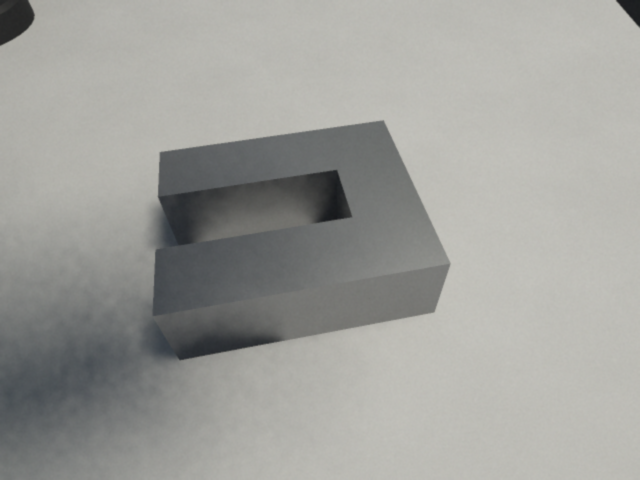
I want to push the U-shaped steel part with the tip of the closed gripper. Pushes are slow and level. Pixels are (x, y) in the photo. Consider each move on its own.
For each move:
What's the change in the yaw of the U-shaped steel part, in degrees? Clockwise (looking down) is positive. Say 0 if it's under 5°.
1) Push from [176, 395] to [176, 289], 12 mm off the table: 23
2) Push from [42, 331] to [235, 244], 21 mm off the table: 0
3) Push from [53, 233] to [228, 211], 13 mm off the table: 9
